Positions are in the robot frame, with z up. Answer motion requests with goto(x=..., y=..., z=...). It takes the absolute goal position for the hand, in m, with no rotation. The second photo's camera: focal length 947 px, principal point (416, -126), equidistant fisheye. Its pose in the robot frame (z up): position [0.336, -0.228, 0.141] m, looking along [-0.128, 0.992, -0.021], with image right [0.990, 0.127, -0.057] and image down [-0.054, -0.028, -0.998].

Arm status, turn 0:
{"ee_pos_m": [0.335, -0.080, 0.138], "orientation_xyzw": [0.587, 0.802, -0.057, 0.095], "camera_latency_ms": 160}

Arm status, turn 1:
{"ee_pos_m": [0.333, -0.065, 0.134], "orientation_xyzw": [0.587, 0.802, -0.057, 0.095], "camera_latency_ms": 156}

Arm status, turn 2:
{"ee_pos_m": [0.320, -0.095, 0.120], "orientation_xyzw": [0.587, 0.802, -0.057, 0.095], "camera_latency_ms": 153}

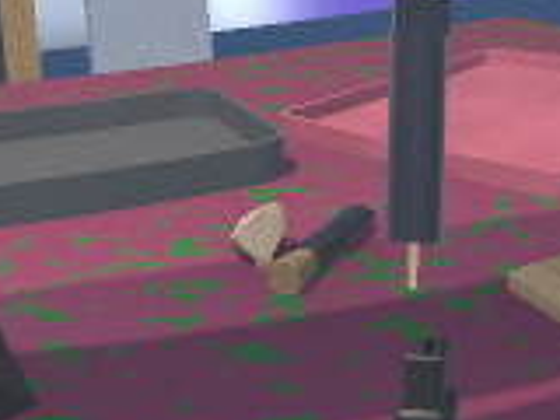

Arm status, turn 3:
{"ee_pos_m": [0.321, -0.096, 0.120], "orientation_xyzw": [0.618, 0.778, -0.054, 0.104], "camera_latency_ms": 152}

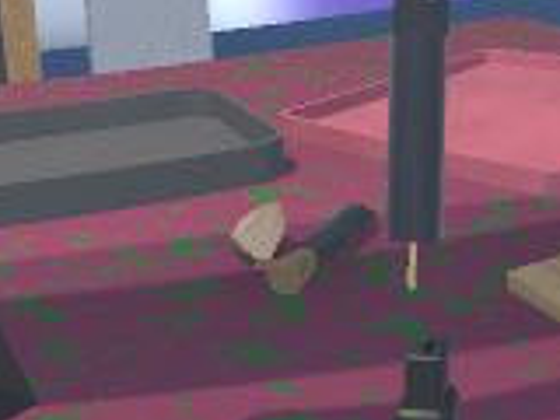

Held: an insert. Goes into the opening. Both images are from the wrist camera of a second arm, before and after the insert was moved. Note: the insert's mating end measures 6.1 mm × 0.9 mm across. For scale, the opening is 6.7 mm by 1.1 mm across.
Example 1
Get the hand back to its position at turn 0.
goto(x=0.335, y=-0.080, z=0.138)

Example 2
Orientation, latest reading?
[0.618, 0.778, -0.054, 0.104]
